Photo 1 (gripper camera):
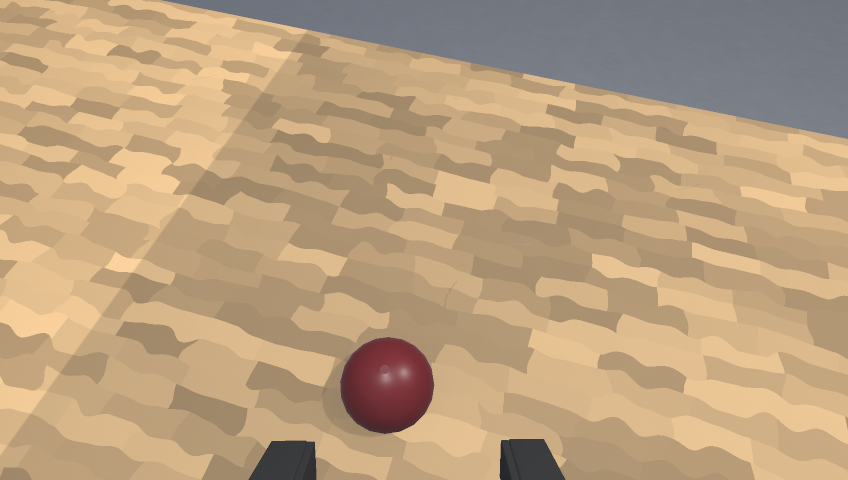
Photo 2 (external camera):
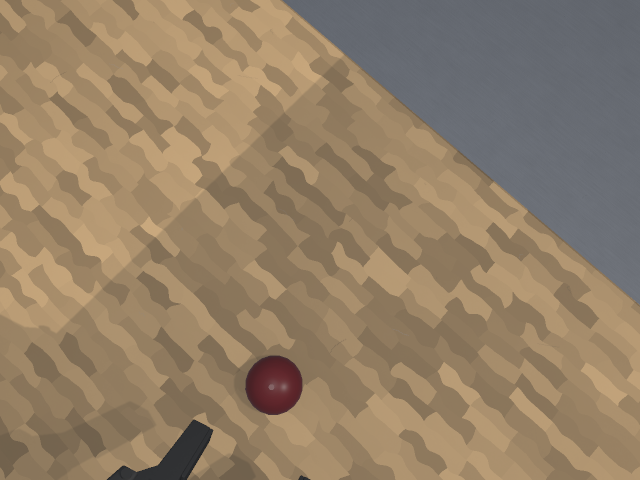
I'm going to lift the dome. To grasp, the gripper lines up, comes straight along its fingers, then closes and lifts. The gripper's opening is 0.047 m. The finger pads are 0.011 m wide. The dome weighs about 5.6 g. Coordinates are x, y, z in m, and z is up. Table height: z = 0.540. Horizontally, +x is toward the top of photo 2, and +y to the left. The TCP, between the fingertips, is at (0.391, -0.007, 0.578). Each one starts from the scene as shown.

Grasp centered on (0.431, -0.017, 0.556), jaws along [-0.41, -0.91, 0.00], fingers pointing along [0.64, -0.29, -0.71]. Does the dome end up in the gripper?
No.

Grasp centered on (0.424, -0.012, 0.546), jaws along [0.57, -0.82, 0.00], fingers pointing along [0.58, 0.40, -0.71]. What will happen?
It's held firmly, and lifts cleanly.

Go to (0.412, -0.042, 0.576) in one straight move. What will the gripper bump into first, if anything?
Nothing

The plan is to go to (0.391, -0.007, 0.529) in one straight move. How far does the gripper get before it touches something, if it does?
About 0.036 m
